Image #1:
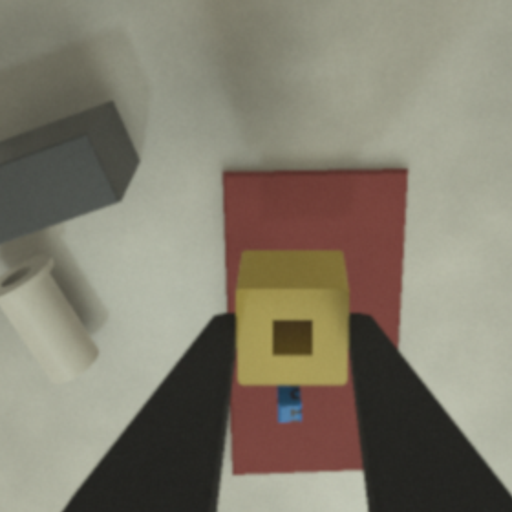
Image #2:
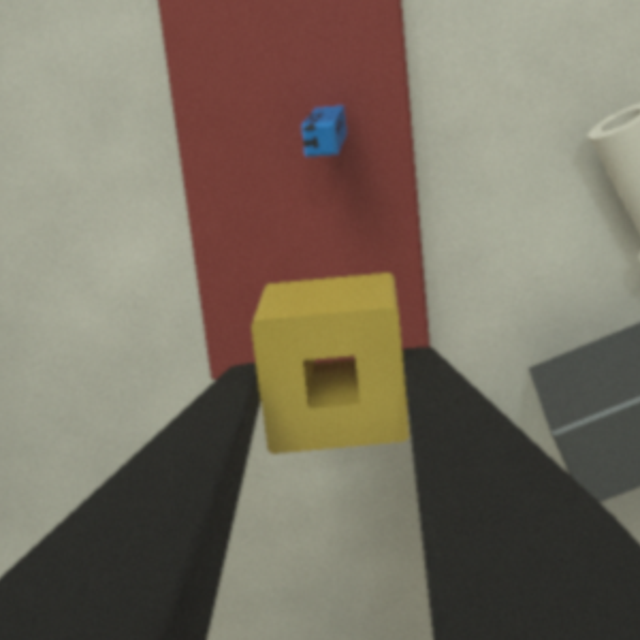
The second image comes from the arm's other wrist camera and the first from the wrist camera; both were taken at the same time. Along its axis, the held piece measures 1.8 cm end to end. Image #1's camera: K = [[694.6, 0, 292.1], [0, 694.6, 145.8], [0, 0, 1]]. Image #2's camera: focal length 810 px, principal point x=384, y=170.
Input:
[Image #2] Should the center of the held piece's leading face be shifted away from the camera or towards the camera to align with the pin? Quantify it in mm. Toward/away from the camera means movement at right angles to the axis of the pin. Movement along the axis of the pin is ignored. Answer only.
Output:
Towards, 35 mm
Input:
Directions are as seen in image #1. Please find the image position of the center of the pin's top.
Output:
x=289, y=413
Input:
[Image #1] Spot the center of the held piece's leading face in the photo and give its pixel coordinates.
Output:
x=292, y=295
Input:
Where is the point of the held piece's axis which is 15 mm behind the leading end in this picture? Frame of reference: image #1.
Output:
x=292, y=329
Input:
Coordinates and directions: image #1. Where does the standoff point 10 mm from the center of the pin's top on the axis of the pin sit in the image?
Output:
x=291, y=440
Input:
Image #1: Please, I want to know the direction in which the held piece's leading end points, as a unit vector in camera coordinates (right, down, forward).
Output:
[0.00, -0.31, 0.95]
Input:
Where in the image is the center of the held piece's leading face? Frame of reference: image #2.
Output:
x=335, y=338
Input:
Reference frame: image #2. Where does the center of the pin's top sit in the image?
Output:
x=319, y=140
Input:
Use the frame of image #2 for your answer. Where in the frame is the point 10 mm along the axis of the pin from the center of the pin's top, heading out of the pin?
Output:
x=313, y=149
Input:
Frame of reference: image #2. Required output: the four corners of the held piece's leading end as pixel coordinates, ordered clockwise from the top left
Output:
x=263, y=284, x=393, y=272, x=404, y=392, x=278, y=403
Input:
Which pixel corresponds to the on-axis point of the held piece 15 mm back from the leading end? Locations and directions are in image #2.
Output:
x=332, y=373
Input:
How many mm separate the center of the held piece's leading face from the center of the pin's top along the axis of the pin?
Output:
4 mm
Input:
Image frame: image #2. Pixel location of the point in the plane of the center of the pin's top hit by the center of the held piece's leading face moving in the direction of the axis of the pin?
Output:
x=336, y=331
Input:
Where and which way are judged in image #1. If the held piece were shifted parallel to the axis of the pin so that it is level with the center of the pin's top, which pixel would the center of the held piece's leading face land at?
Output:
x=291, y=287
